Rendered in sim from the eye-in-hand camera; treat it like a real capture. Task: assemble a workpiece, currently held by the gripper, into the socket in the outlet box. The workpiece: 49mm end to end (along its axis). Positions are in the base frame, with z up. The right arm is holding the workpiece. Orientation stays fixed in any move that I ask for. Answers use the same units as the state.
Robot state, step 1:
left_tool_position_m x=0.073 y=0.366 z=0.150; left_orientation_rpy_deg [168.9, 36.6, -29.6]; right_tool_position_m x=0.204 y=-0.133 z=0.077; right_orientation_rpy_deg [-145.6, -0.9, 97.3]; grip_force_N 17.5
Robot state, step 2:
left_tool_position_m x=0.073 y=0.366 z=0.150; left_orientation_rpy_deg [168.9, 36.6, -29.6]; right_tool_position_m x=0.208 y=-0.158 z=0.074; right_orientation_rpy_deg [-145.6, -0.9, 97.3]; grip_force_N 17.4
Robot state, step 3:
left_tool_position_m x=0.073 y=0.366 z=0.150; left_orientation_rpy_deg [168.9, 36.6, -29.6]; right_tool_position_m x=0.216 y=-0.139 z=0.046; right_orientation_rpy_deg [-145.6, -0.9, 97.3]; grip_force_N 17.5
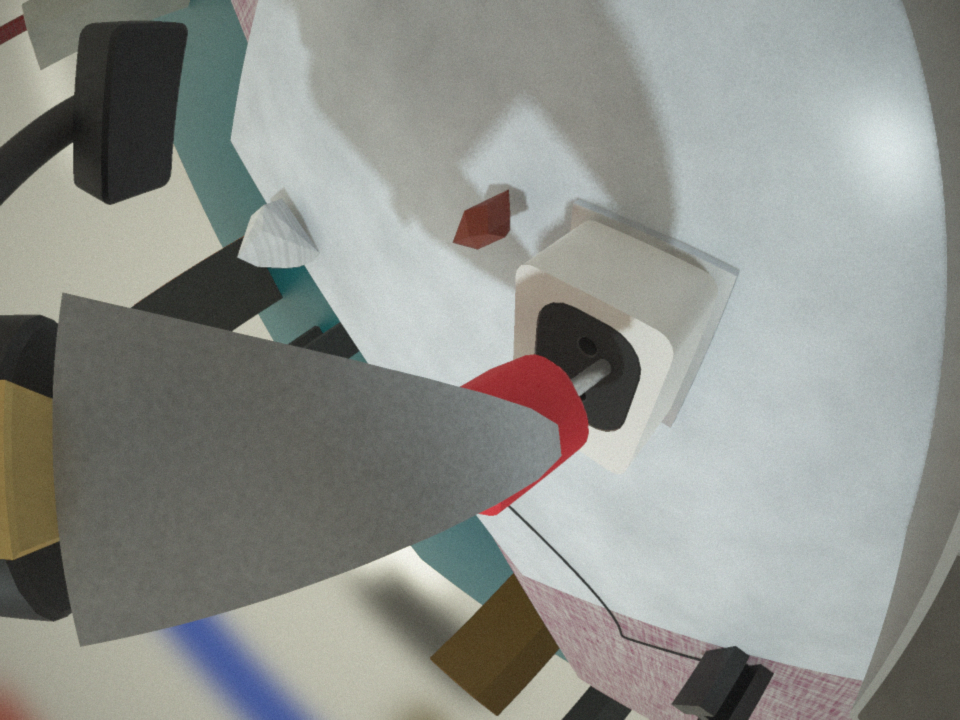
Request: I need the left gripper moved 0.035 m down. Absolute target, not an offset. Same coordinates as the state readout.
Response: x=0.073 y=0.366 z=0.115
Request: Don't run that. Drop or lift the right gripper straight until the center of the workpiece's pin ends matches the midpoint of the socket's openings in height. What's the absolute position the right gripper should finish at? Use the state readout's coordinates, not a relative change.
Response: x=0.216 y=-0.139 z=0.045
